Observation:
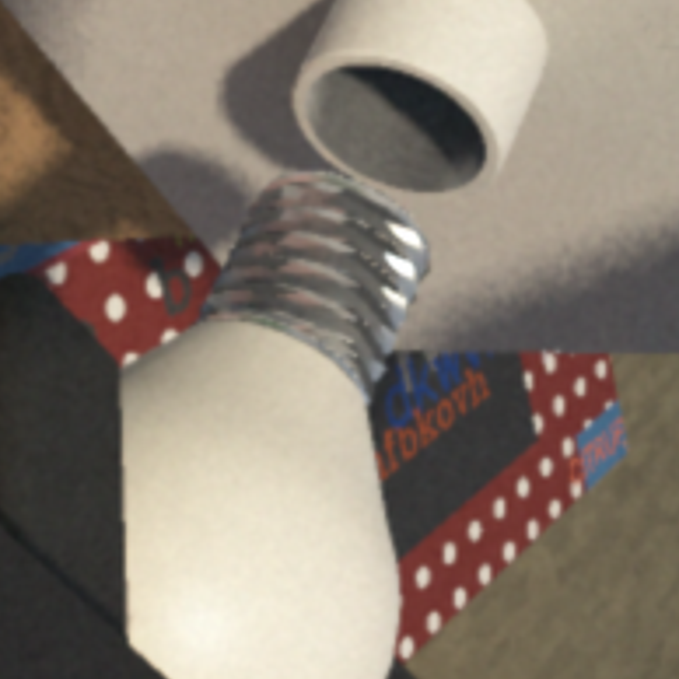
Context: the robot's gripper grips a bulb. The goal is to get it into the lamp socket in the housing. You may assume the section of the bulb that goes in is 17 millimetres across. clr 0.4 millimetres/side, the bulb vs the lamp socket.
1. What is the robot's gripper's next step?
It's lined up and straight, so guide it straight in.
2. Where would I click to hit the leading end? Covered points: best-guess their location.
[344, 227]
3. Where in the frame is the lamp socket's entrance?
[393, 130]
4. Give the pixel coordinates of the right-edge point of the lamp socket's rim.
[481, 170]
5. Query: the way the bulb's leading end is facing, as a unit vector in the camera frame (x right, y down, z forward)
[0.44, -0.79, 0.43]
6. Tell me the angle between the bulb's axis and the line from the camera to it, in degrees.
58°
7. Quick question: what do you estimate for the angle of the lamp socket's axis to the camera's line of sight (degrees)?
54°
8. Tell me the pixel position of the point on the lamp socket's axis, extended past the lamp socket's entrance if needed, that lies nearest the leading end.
[346, 230]
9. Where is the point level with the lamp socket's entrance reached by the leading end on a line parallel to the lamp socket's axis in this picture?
[391, 128]
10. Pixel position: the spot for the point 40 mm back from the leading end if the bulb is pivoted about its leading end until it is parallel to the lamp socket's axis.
[162, 612]
